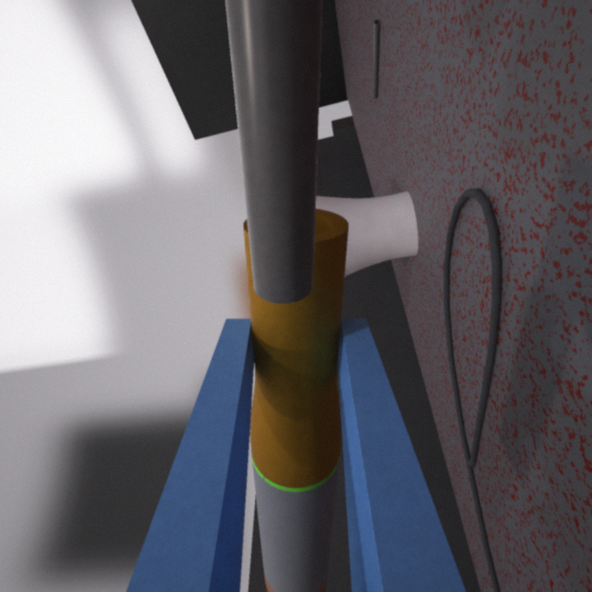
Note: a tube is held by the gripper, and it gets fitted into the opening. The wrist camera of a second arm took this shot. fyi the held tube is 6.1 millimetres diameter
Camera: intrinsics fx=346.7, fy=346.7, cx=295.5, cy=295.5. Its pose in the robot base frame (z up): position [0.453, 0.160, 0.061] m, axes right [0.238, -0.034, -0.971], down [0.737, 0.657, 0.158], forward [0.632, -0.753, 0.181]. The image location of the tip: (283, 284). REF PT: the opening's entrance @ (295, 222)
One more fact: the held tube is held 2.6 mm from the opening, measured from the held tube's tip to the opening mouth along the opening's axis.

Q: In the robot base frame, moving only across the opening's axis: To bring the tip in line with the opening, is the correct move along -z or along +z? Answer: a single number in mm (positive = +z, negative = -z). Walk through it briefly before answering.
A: Move right ≈ 1.7 mm, along [0.24, -0.05, -0.97]
Move to the far side ≈ 26.3 mm, along [0.15, -0.98, 0.09]
z: 1.7 × -0.97 + 26.3 × 0.09 = 0.7 mm
=> 0.7
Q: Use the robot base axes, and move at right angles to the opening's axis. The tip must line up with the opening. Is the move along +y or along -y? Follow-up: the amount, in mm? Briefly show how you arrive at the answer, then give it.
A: Move right ≈ 1.7 mm, along [0.24, -0.05, -0.97]
Move to the far side ≈ 26.3 mm, along [0.15, -0.98, 0.09]
y: 1.7 × -0.05 + 26.3 × -0.98 = -25.9 mm
=> -y, 25.9 mm
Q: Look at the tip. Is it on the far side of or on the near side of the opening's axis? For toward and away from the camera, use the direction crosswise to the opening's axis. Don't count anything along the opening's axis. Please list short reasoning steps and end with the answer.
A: Tip at (283, 284), opening at (295, 222)
Gap along the axis ≈ 2.6 mm
Pushed straight in, it lands at (283, 306)
Its miss has a component of 78.6 px to the near side
Scale that way ≈ 2.99 px/mm
Offset = 78.6 / 2.99 = 26.3 mm
=> near side
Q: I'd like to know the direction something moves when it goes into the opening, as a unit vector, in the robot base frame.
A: [0.96, 0.17, 0.23]
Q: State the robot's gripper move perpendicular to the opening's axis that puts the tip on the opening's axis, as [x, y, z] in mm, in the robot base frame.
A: [4.4, -26.0, 0.7]
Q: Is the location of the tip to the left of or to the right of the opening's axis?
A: left
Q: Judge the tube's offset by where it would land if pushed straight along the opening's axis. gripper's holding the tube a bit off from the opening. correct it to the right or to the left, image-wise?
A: to the right
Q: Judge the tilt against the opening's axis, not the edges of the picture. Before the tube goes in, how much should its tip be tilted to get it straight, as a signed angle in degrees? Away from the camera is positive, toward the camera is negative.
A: -7°
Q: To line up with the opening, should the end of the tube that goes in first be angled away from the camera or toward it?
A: toward
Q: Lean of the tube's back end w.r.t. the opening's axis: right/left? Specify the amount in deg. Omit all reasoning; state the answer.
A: 0 degrees
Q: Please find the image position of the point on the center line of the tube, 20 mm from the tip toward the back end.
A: (275, 47)
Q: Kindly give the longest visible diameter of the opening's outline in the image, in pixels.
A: 73 px
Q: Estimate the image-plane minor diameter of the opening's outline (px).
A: 25 px
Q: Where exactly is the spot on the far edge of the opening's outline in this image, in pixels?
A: (295, 211)
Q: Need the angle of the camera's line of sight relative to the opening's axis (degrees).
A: 71 degrees
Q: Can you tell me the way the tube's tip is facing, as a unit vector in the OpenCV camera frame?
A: [0.00, 0.78, 0.62]
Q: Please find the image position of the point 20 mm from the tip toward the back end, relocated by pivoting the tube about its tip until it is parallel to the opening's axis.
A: (278, 48)
